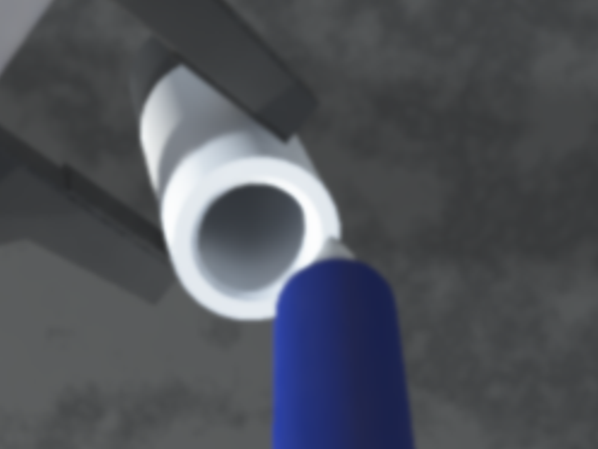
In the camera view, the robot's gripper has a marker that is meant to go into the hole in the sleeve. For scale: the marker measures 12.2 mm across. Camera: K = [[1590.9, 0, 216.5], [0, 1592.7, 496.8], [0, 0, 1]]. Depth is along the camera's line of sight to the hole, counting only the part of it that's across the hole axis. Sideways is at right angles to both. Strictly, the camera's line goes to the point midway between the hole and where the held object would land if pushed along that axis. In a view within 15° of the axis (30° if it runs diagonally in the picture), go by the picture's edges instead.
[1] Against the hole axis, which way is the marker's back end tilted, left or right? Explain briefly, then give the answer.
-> Leading end at [331, 240]
30 mm back along its center line: [339, 374]
If it were straight, that would be at [389, 353]
The difference has a component of 54.1 px left
At about 10.84 px/mm, that's 54.1 / 10.84 = 5.0 mm
Its back end leans asin(5.0 / 30) = 10° that way, so its leading end points right
Answer: Left
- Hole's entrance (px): [255, 240]
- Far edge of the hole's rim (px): [278, 289]
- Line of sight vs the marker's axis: 24 deg
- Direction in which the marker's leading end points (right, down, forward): [0.04, -0.55, 0.83]
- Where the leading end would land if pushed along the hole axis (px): [322, 223]
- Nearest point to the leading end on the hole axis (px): [262, 258]
